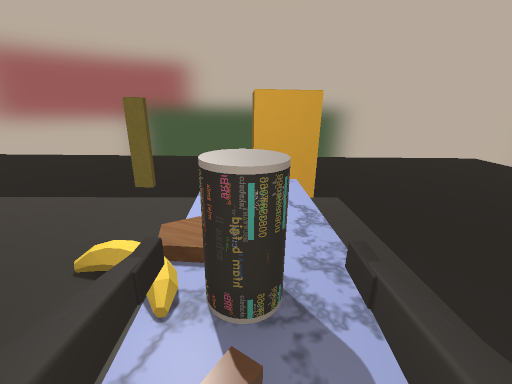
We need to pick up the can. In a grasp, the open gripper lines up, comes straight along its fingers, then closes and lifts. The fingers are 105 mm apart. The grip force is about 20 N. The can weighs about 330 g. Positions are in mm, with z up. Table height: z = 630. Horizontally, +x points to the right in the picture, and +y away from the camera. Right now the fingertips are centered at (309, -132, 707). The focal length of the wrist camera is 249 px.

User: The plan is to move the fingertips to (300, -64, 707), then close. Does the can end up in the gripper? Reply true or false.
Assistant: true

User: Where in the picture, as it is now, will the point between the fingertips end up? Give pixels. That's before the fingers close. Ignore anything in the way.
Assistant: (243, 206)

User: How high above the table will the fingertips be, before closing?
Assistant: 77 mm
